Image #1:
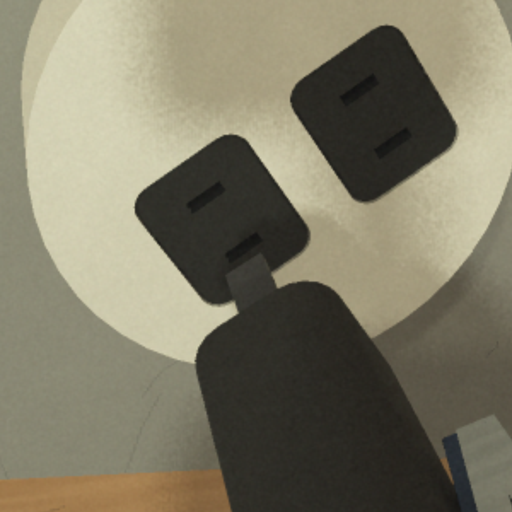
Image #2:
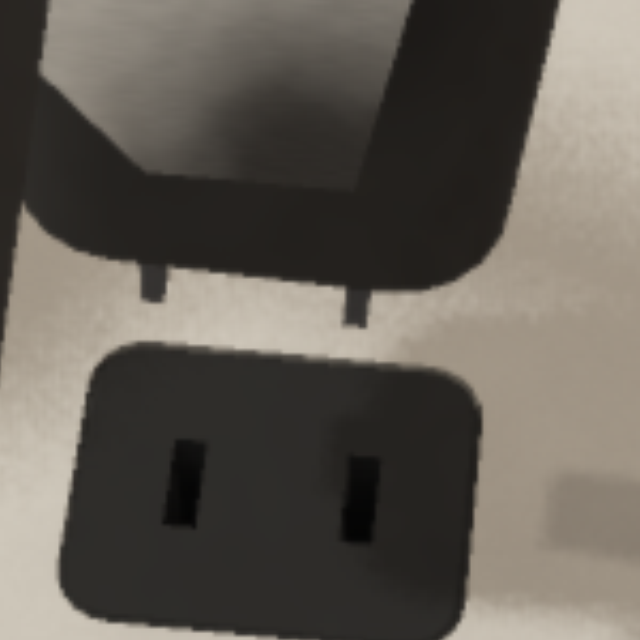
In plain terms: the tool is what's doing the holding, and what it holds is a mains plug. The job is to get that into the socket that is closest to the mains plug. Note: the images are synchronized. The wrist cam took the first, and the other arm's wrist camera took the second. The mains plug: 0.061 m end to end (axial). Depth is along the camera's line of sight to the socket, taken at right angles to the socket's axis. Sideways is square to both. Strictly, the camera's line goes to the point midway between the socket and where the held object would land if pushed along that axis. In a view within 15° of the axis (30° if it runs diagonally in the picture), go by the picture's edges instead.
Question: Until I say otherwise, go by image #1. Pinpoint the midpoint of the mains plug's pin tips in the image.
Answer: (265, 293)
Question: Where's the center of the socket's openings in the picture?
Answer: (224, 223)
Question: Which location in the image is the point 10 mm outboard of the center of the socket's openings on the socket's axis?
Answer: (238, 249)
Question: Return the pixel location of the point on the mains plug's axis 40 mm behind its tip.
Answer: (347, 500)
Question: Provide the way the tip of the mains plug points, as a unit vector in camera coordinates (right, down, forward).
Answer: [-0.18, -0.38, 0.91]
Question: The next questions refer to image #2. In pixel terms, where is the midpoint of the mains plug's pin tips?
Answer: (258, 273)
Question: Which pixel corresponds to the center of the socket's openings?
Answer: (272, 491)
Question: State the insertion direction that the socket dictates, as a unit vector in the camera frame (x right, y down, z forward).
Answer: [0.03, 0.44, 0.90]
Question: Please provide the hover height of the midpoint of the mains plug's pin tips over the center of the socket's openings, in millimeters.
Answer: 26 mm
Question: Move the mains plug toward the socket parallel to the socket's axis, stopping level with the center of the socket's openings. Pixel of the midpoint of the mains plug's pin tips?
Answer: (263, 478)
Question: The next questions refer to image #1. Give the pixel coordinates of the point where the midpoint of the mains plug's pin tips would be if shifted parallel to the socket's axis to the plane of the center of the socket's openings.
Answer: (227, 216)
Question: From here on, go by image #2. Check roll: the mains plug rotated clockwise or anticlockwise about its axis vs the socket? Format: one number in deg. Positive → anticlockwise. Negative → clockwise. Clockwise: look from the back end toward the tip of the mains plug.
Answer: 0
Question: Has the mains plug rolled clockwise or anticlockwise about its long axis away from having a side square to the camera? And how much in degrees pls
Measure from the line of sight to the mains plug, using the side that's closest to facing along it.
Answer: Clockwise, 3°
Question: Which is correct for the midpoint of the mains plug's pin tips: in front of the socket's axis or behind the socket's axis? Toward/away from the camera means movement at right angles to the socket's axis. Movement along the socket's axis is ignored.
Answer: Behind
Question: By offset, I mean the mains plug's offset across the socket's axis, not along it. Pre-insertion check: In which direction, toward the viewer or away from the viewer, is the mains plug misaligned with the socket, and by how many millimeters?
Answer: Away from the viewer, 1 mm
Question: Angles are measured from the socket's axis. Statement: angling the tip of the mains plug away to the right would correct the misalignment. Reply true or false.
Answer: true
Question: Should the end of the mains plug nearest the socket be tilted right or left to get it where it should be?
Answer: right
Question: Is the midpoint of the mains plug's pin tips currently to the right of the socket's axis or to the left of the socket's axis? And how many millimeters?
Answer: Left, 1 mm
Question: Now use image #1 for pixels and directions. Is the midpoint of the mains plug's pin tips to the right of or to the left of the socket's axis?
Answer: Right
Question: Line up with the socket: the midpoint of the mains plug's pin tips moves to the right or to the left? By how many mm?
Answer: Left, 1 mm
